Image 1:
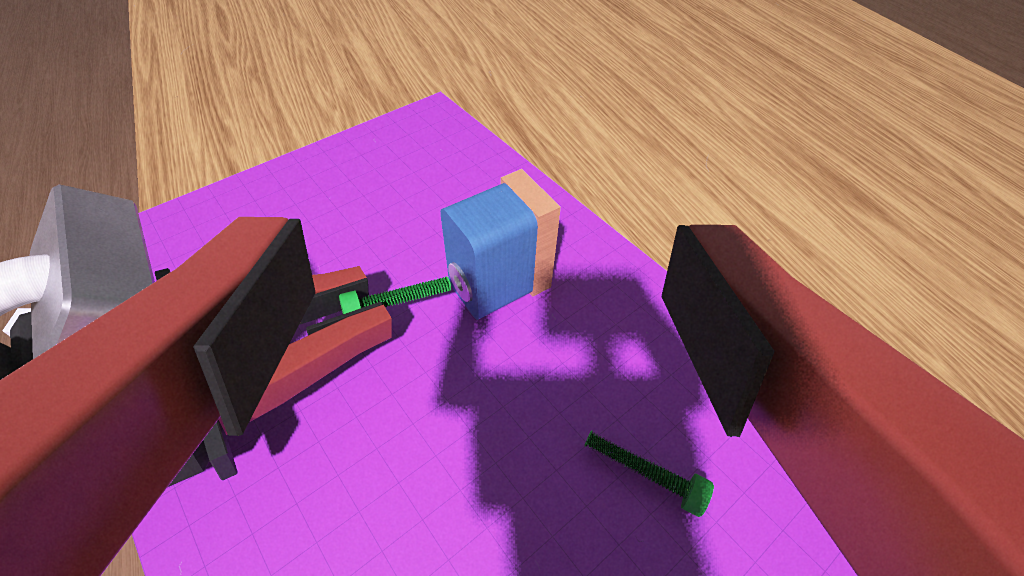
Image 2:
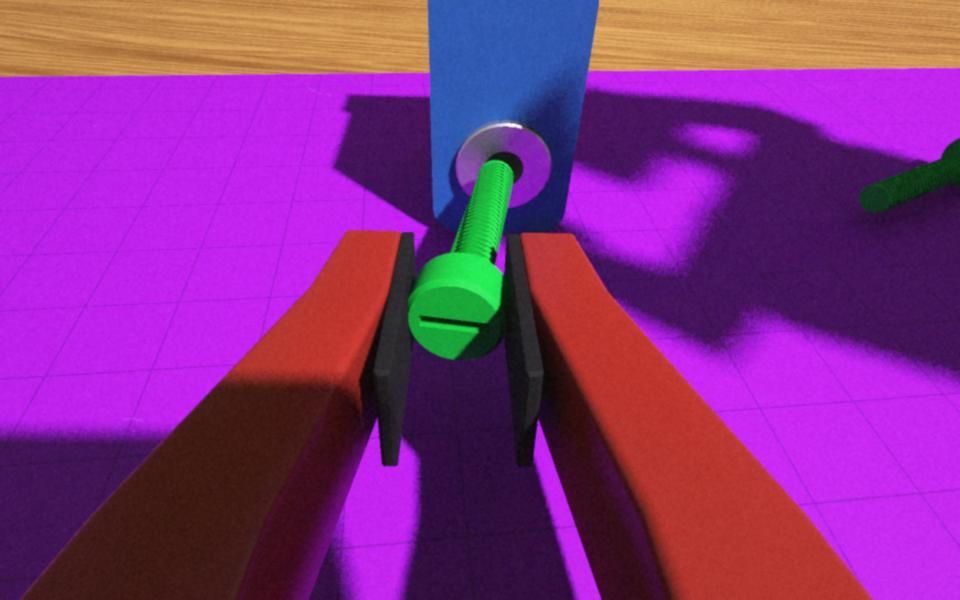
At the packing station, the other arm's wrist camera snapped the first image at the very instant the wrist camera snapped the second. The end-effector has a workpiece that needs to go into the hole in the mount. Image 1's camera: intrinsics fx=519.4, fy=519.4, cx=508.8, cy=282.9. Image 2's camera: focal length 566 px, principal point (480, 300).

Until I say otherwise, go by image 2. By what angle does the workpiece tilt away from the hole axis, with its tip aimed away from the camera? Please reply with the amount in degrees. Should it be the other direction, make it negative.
7.8
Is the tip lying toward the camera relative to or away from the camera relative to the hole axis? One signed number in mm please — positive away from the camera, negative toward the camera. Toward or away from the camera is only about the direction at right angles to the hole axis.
-1.0
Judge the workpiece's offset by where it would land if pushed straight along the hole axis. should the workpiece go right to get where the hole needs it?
yes
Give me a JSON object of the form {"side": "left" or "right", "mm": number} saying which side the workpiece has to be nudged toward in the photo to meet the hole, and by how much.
{"side": "right", "mm": 1.8}
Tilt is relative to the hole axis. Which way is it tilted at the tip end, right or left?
right
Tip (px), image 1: (448, 283)
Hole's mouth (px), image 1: (458, 283)
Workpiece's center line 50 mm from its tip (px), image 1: (348, 308)
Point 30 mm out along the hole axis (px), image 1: (404, 309)
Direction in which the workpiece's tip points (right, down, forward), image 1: [0.91, -0.24, 0.35]
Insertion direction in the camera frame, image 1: [0.84, -0.42, 0.34]
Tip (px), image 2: (496, 176)
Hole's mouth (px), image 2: (503, 169)
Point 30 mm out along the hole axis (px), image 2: (511, 251)
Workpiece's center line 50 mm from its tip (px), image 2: (457, 312)
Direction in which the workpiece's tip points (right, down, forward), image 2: [0.14, -0.58, 0.80]
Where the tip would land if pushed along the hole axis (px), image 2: (495, 166)
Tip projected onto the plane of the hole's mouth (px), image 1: (456, 279)
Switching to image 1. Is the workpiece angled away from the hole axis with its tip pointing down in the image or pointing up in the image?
Down
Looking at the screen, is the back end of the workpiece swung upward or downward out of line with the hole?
upward
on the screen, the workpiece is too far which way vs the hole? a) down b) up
b
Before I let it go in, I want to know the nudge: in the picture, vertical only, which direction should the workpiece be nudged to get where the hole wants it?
Down
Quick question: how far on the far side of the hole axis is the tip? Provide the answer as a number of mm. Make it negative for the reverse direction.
0.5
